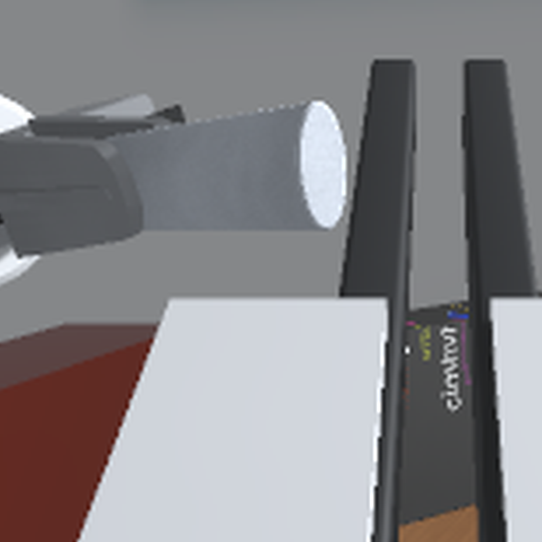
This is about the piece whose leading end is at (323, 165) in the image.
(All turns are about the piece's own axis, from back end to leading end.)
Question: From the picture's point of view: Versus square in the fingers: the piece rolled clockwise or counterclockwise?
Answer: clockwise
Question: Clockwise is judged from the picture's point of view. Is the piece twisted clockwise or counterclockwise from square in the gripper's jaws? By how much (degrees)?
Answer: clockwise, 17°
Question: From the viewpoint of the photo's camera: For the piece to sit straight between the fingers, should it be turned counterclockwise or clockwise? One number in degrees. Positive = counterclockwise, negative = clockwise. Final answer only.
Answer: 17
